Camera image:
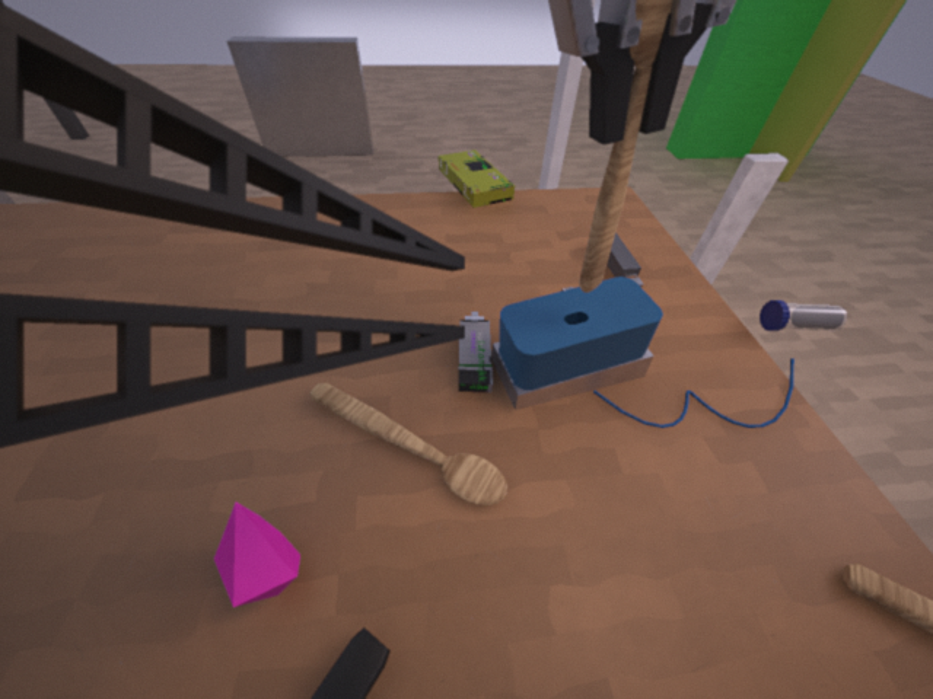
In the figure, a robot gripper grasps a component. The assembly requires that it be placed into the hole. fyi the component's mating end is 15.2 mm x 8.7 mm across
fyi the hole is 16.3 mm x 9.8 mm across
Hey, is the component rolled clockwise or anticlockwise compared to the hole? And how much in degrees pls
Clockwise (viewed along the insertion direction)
20 degrees anticlockwise
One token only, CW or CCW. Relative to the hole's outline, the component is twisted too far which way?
CCW
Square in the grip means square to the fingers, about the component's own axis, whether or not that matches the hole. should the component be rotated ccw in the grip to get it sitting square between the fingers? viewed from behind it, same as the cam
no
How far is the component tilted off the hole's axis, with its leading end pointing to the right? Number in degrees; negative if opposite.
0
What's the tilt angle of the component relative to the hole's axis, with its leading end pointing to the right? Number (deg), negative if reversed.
0
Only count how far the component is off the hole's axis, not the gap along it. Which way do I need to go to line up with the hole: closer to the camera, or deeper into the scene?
Deeper into the scene.
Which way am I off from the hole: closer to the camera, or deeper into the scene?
Closer to the camera.
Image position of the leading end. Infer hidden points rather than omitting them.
(588, 288)
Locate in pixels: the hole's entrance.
(576, 318)
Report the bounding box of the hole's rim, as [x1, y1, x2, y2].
[563, 311, 588, 324]
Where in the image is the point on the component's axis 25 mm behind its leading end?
(597, 251)
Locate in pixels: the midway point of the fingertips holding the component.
(626, 133)
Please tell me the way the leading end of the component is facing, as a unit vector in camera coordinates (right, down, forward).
[0.05, 0.65, 0.76]
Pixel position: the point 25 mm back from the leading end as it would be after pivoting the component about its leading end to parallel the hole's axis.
(597, 251)
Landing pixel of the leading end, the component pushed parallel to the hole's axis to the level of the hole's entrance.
(580, 322)
